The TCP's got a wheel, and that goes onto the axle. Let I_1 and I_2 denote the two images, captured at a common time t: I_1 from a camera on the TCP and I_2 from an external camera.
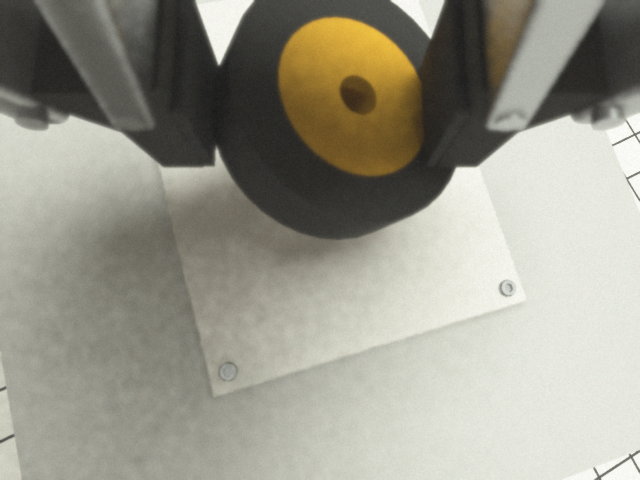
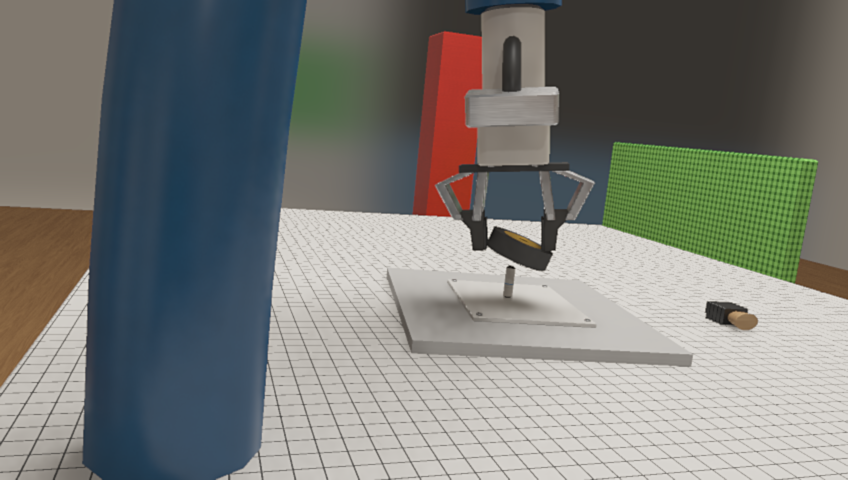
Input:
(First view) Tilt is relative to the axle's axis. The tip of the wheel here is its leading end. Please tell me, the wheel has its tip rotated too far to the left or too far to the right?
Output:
Too far to the left.
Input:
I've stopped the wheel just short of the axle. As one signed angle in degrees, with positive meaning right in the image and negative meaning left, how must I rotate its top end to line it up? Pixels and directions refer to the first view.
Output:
-17°
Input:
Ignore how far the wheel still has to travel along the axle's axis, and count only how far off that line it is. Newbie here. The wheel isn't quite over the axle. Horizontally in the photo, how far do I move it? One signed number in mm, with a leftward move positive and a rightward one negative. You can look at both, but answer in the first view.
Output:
+5.1 mm
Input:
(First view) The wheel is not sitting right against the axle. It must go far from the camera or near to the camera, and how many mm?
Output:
Far from the camera, by 11.0 mm.
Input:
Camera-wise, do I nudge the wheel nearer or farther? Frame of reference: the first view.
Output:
farther
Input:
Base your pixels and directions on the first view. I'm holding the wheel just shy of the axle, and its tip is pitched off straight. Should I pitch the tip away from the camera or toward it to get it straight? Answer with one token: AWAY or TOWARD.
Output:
AWAY
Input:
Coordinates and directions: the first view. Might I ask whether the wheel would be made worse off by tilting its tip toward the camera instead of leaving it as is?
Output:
Yes
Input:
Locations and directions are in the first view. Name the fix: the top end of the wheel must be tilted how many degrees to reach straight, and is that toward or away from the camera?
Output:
5 degrees toward the camera
